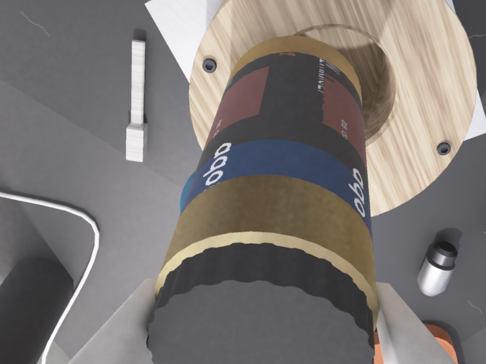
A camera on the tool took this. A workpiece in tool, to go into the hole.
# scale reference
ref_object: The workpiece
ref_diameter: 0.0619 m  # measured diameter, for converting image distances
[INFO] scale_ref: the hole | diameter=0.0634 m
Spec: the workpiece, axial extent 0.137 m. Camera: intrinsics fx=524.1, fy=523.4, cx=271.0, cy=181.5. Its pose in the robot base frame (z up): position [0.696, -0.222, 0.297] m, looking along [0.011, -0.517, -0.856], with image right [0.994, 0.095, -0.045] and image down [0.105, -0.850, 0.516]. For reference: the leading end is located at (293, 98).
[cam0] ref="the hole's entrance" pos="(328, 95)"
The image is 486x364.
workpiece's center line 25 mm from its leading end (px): (289, 126)
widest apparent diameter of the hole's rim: 135 px
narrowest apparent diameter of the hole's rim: 125 px
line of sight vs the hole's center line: 22°
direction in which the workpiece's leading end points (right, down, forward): [0.10, -0.61, 0.79]
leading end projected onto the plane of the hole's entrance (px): (293, 92)
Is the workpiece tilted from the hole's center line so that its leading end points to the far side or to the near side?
near side
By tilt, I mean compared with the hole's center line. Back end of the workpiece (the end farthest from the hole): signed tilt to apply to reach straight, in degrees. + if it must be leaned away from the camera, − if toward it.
-6°
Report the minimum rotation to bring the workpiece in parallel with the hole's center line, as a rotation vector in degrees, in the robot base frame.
[-7, 2, 0]
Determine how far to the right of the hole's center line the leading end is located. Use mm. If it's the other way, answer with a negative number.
-17
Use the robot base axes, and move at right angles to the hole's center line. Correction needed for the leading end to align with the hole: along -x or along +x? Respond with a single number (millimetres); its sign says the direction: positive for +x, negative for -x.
17
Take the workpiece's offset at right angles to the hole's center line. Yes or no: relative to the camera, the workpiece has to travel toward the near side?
No
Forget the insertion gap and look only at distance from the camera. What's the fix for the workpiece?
Move it away from the camera.
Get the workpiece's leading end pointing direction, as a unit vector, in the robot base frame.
[0.04, 0.12, -0.99]
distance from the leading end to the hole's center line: 17 mm
